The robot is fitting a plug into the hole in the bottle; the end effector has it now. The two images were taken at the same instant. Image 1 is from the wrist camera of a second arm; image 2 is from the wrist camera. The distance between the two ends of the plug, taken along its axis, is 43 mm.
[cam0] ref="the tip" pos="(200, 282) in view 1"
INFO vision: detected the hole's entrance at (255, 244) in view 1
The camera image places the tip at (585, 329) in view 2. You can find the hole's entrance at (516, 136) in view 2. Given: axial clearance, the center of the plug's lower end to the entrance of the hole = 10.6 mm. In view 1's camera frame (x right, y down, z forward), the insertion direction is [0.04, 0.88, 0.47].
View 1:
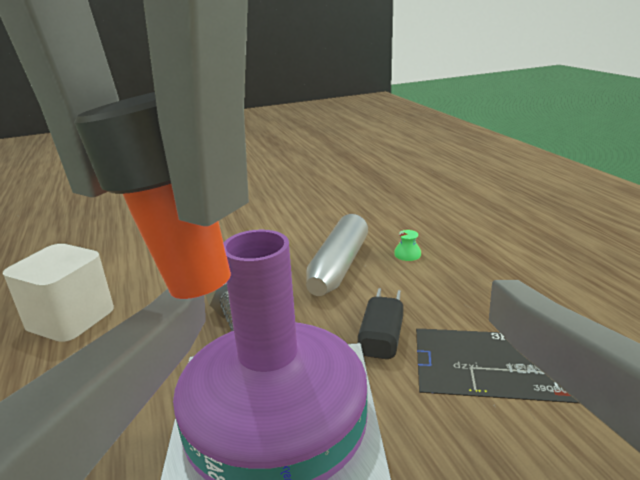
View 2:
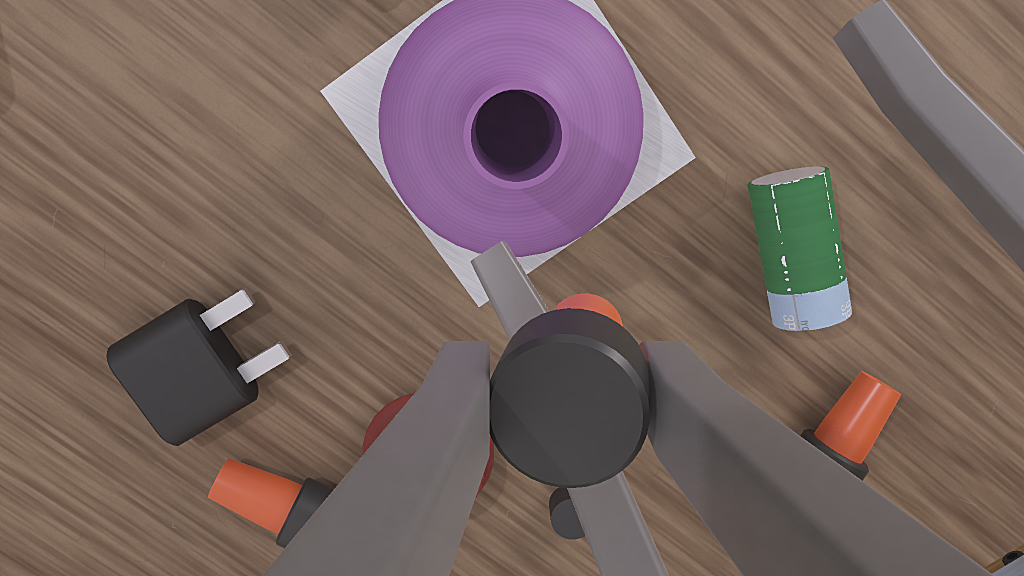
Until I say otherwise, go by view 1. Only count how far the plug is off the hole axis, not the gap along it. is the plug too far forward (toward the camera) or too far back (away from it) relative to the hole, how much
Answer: too far forward, 37 mm

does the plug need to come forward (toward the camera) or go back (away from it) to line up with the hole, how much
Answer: back, 37 mm

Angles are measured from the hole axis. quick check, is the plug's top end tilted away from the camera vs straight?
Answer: yes

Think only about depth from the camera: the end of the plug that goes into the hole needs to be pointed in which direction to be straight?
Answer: Away from the camera

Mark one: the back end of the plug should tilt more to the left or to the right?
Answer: right

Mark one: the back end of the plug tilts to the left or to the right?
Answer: left

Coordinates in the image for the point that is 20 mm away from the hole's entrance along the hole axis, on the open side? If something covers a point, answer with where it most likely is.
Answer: (248, 185)

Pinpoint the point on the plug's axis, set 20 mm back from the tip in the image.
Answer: (173, 205)

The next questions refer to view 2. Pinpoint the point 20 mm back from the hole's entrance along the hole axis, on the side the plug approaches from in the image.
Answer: (519, 140)

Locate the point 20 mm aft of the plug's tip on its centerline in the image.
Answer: (577, 363)

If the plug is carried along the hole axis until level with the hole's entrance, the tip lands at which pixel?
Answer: (580, 316)

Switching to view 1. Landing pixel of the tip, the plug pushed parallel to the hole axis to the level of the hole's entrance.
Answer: (206, 318)
